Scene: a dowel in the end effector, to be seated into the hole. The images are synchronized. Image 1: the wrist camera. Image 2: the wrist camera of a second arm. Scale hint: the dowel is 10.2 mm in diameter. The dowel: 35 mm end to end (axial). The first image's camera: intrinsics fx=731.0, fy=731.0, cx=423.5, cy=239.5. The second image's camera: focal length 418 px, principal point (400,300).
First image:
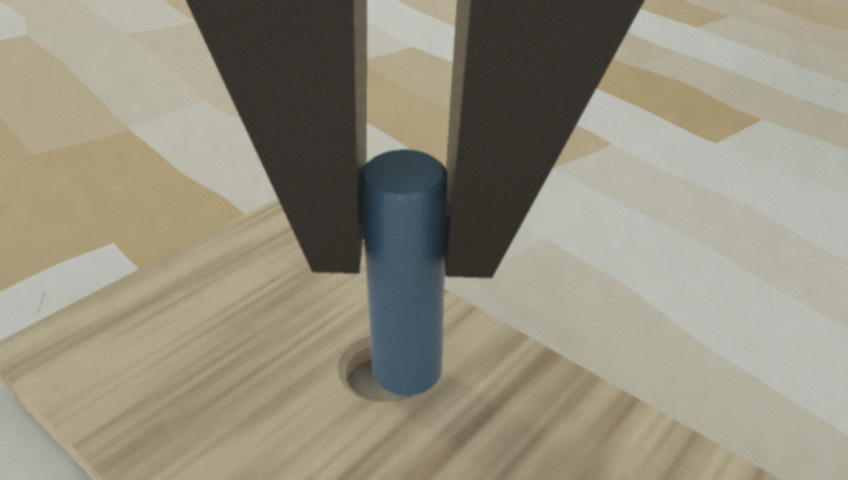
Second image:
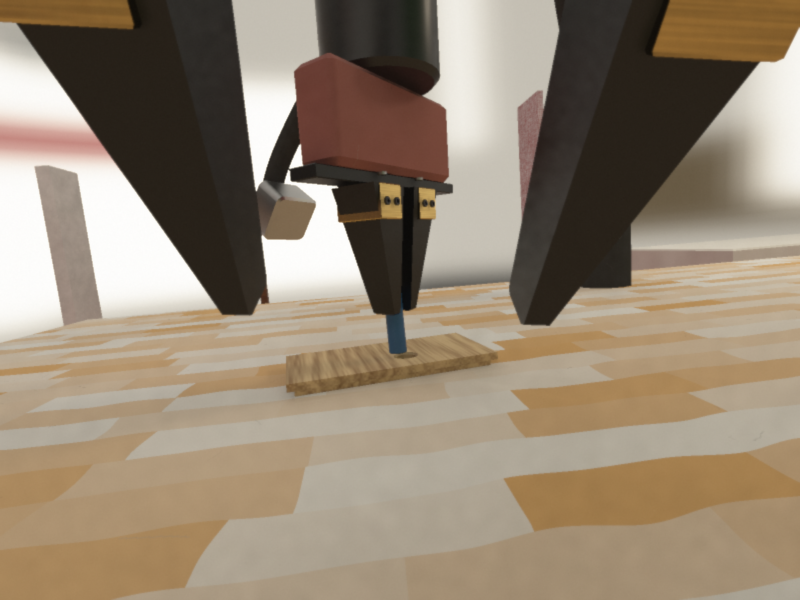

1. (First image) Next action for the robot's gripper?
Tilt the dowel's rear end 2 deg right and 3 deg farther from the camera, pivoting on its bottom. Move the dowel 3.4 mm left and 2.7 mm farther from the camera. Then guide it straight in.
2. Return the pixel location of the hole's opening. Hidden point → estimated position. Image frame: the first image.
(384,366)
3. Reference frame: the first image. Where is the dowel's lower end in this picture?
(407,369)
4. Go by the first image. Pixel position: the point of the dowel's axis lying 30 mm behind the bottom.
(404,207)
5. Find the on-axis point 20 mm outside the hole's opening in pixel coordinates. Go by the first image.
(386,263)
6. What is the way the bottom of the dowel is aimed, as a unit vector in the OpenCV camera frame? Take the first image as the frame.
[0.00, 0.77, 0.64]
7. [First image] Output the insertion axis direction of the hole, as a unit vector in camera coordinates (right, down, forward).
[-0.04, 0.80, 0.60]
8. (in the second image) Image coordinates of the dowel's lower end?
(398,352)
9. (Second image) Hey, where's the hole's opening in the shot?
(405,355)
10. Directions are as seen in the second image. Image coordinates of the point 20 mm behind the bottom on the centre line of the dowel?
(394,317)
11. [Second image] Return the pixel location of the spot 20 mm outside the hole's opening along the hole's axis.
(403,320)
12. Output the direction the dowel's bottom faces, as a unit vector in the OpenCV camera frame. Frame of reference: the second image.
[0.10, 0.99, 0.06]
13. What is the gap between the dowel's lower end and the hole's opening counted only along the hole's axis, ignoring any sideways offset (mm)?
2.3 mm
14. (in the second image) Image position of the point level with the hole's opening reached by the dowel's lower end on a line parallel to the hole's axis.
(398,356)
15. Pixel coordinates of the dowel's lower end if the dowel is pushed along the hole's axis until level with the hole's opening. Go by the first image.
(406,380)
